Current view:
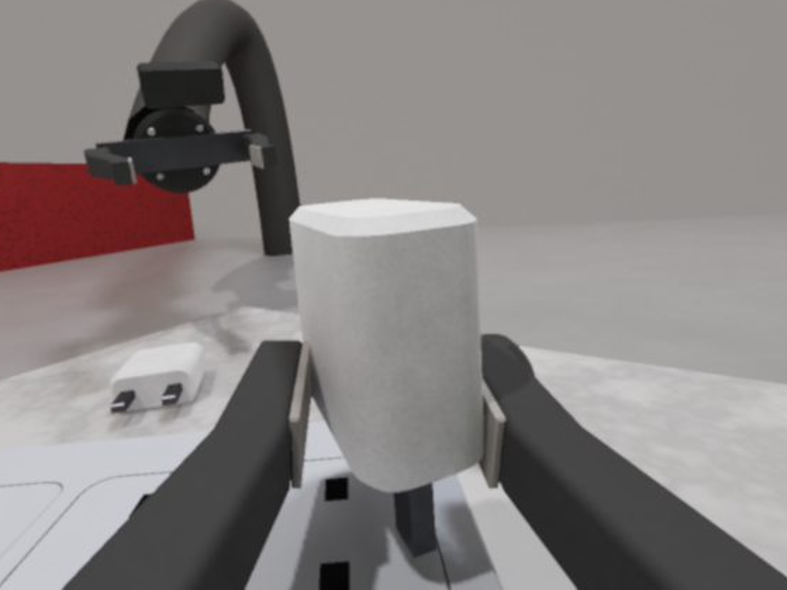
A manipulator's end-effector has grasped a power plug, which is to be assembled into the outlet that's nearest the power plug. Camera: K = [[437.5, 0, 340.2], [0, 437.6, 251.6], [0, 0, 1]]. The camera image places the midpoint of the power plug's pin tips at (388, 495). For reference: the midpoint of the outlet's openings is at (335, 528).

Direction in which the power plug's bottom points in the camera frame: [0.09, 0.98, 0.17]
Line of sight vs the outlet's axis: 51°
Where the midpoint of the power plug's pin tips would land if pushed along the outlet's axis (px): (390, 517)
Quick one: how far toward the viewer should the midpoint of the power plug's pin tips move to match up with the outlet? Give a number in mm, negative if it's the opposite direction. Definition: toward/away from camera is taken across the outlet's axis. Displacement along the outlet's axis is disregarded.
1
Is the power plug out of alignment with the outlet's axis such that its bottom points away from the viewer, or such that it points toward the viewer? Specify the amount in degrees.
Away, 3°
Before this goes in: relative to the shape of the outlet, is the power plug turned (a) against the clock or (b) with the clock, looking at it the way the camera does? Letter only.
a
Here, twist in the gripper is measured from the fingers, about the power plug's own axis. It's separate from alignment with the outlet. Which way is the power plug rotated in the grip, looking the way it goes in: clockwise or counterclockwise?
counterclockwise
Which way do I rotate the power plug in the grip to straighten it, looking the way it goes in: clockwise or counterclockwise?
clockwise
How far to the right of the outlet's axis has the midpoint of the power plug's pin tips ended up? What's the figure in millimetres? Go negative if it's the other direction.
10
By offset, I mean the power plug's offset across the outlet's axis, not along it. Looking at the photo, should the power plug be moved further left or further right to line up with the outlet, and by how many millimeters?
Further left, 10 mm
